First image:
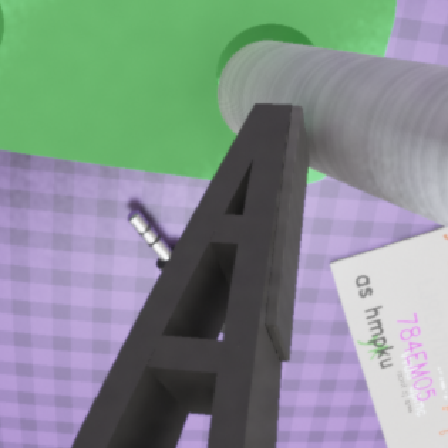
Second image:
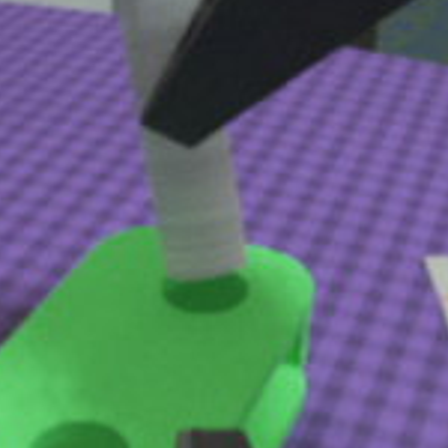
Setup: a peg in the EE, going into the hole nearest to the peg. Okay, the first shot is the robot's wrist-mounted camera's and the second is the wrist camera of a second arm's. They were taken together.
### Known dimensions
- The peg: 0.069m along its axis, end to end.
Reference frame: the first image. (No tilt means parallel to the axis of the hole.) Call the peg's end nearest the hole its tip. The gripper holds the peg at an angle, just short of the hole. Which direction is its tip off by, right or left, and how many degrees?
Left, 20.2 degrees
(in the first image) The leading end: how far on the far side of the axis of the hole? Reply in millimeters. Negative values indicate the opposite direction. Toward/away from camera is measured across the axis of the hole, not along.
0.3
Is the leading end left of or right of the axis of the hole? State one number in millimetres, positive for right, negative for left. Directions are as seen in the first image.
-1.4
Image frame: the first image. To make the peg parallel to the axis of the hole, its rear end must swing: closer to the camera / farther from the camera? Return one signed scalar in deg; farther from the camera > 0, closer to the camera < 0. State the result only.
8.5
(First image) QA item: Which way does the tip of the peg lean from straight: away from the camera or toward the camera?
The tip leans 8.5° away from the camera.
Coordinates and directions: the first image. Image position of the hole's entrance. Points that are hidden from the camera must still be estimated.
(269, 74)
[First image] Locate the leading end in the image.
(266, 92)
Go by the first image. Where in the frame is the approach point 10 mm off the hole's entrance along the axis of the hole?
(276, 96)
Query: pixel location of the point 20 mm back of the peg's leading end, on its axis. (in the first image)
(320, 107)
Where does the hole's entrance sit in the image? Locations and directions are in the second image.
(204, 288)
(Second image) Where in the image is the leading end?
(206, 267)
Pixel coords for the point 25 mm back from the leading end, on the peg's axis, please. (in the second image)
(186, 148)
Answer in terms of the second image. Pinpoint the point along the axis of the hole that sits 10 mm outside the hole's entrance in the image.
(204, 248)
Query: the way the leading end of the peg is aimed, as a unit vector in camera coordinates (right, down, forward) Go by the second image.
[0.18, 0.92, 0.33]
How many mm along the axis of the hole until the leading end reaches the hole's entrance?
6.3 mm
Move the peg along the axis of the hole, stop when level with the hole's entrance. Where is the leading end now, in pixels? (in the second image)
(206, 292)
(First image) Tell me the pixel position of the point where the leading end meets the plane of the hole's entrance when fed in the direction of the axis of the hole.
(262, 78)
